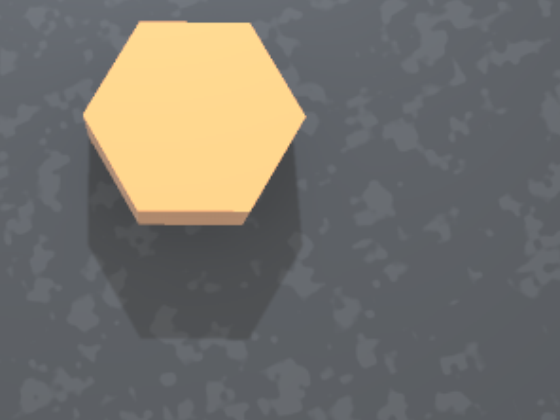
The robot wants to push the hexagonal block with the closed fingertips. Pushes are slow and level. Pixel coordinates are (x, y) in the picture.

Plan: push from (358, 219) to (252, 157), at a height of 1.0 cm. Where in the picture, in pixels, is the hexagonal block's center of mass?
(192, 127)

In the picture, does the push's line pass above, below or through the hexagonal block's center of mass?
Through it

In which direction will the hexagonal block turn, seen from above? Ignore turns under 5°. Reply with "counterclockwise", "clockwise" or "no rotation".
no rotation
